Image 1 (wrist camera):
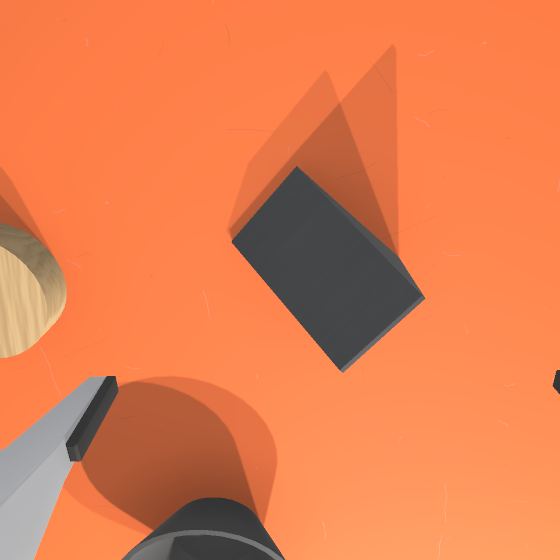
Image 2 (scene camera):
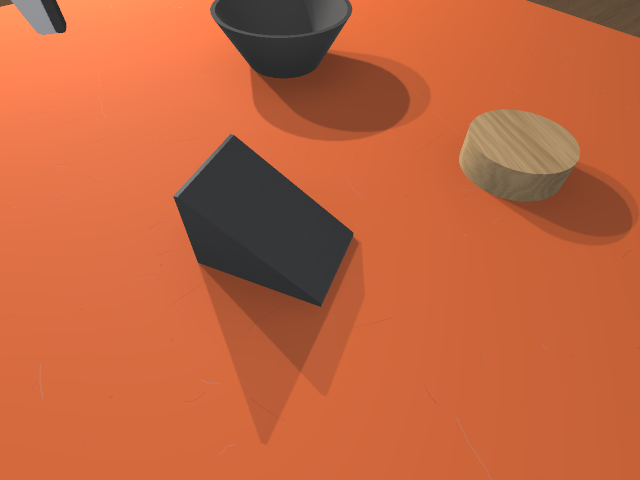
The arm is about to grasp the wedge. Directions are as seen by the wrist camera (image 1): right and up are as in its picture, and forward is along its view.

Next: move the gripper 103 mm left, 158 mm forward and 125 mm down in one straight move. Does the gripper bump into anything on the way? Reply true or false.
true

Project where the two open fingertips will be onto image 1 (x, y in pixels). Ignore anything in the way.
[37, 535] and [211, 534]

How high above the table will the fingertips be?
23 mm
